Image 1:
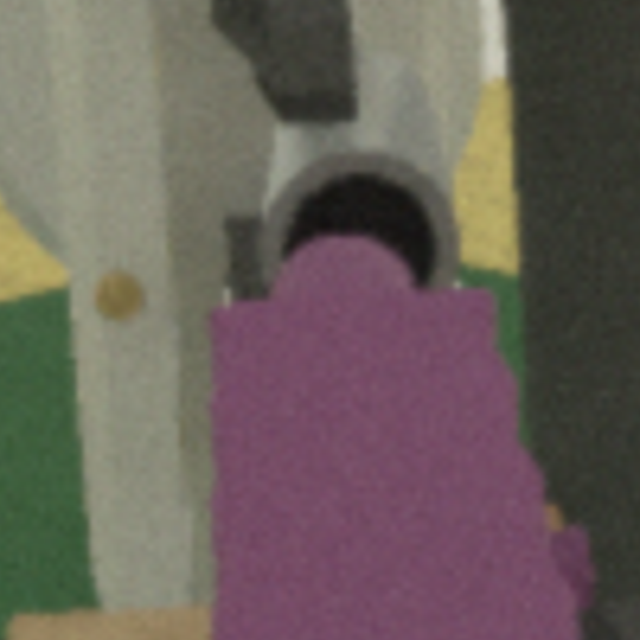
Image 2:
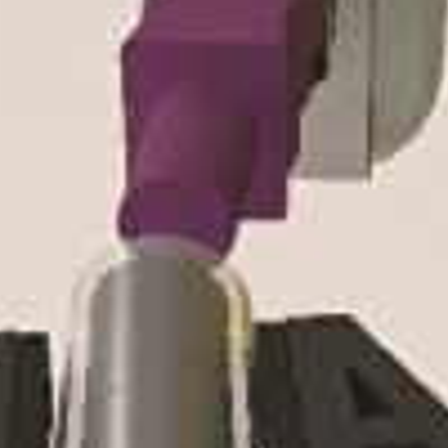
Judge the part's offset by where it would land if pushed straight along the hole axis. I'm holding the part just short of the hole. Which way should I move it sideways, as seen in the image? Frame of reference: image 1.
Right.
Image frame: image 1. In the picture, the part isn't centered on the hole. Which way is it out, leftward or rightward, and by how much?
Leftward, 1 mm
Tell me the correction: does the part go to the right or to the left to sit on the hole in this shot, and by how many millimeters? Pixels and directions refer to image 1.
To the right, 1 millimeter
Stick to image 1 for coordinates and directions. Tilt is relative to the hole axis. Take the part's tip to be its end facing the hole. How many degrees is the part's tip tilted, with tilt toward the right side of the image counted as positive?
-3°
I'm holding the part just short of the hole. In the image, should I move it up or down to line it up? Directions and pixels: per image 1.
up
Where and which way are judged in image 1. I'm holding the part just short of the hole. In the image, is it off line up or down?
down
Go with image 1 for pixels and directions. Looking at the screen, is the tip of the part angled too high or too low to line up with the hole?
Too high
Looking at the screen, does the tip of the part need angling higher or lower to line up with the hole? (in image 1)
Lower
